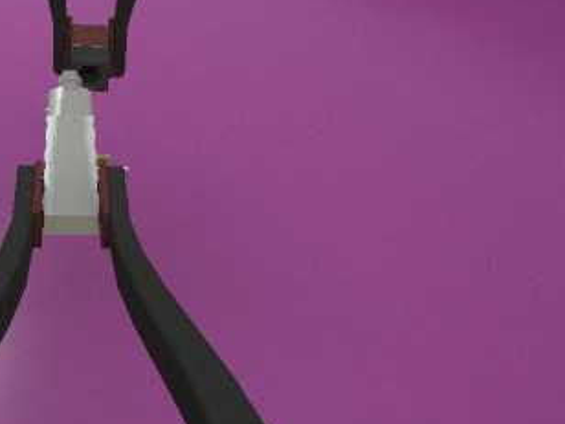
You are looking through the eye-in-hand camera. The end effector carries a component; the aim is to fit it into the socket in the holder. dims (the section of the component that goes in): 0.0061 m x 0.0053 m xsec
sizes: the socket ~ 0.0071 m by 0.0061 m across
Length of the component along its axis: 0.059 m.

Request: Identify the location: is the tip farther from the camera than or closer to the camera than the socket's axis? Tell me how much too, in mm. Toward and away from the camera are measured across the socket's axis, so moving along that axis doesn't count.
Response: 2.8 mm closer
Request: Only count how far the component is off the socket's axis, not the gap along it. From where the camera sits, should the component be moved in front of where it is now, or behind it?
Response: behind
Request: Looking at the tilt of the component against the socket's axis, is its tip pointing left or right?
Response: left
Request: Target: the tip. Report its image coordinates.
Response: (69, 78)
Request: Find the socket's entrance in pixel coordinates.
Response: (89, 76)
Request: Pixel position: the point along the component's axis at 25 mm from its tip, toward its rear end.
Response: (70, 130)
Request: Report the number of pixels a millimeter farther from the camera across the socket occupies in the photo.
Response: 3.2
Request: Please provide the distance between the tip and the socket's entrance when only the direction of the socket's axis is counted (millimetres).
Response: 7.0
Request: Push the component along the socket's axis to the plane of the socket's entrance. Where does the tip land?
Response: (70, 66)
